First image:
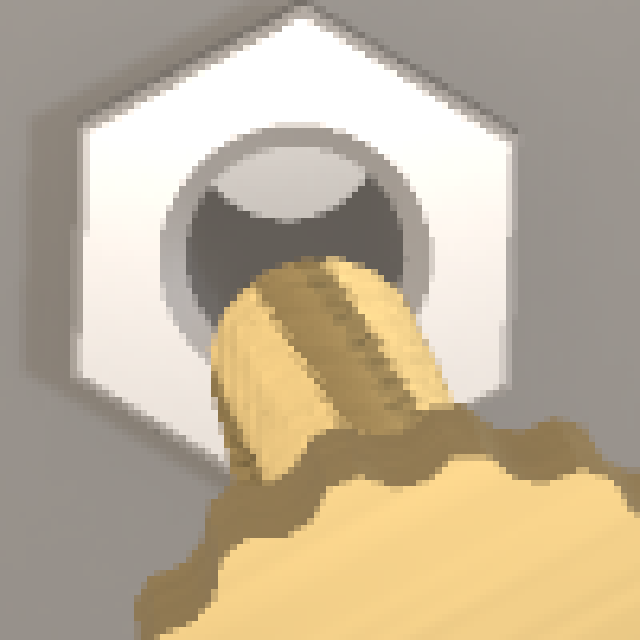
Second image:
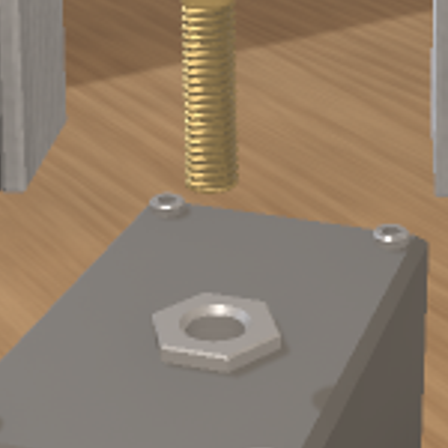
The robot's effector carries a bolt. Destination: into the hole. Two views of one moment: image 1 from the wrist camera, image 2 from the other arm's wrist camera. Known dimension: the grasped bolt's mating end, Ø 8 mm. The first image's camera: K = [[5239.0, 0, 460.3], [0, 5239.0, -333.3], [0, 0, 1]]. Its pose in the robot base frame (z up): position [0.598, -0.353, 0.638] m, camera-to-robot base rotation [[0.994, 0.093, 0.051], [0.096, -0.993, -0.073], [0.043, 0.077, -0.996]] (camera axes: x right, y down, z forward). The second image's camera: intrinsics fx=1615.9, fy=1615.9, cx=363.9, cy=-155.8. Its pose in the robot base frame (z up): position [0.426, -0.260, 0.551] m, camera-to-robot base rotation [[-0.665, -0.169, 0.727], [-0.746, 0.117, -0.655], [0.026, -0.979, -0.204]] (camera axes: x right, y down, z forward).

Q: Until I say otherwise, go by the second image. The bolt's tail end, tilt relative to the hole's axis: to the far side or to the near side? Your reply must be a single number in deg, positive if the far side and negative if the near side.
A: 3
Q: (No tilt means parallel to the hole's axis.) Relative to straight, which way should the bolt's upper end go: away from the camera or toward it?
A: Its upper end should go toward the camera.
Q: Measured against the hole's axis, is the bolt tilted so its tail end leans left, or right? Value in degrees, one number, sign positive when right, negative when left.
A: -2
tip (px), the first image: (316, 362)
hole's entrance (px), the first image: (295, 259)
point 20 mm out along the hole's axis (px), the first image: (302, 364)
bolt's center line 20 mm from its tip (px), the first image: (364, 503)
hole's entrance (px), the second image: (215, 322)
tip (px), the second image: (211, 184)
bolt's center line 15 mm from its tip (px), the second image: (209, 85)
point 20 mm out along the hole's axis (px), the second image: (216, 197)
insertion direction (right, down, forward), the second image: [-0.03, 0.98, 0.20]
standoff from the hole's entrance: 22.0 mm
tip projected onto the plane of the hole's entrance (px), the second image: (210, 322)
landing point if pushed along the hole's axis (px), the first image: (307, 247)
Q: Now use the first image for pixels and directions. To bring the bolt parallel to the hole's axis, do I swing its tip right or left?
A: right
